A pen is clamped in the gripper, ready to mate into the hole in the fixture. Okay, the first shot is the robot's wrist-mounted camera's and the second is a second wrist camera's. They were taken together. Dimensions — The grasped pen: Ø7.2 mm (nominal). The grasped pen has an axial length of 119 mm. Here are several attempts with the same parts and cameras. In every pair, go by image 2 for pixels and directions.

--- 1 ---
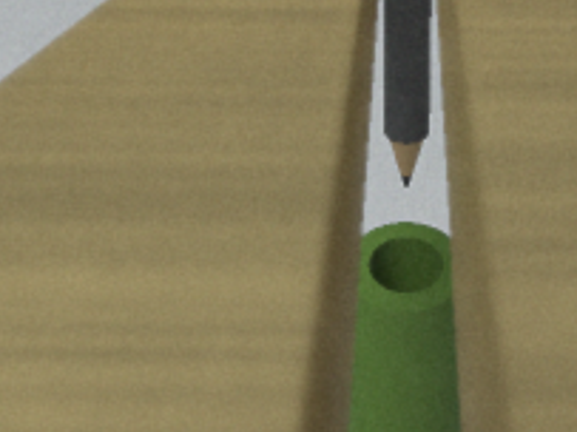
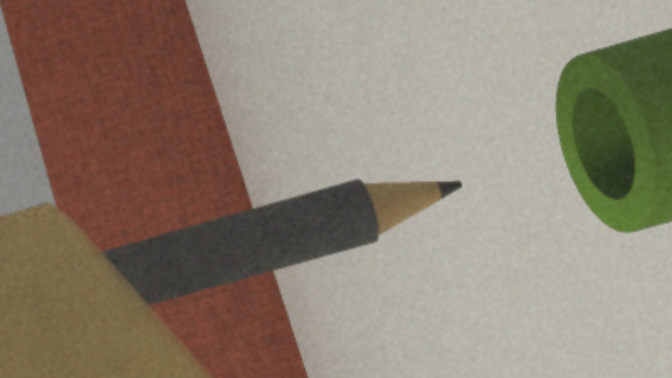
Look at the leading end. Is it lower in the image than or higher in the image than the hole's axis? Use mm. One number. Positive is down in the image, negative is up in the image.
0.0
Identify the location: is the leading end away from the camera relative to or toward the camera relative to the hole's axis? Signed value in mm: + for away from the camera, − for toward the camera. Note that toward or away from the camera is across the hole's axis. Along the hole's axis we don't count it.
0.0

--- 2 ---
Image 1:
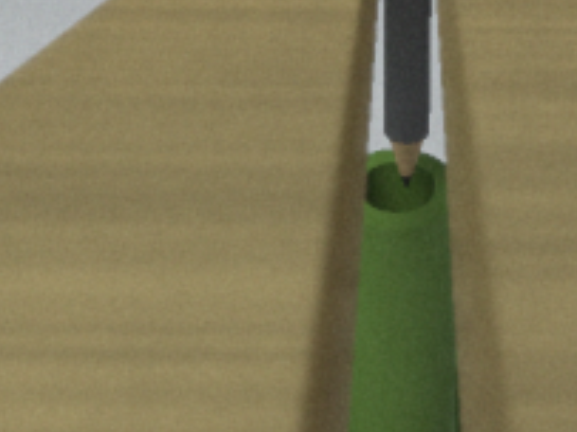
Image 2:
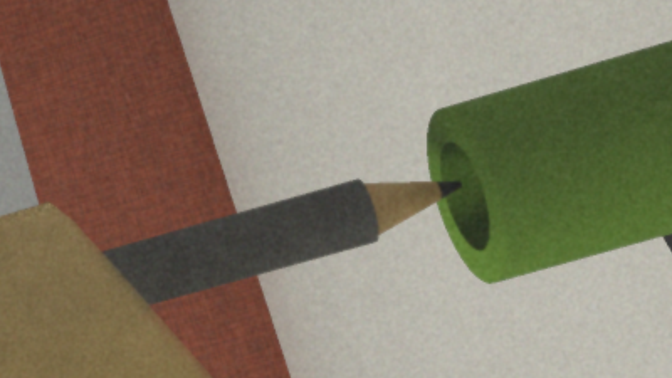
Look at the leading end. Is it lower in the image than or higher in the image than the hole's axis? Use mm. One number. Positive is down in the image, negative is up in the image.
-1.4
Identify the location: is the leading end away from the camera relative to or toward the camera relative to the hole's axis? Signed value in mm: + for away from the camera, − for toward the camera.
-0.6
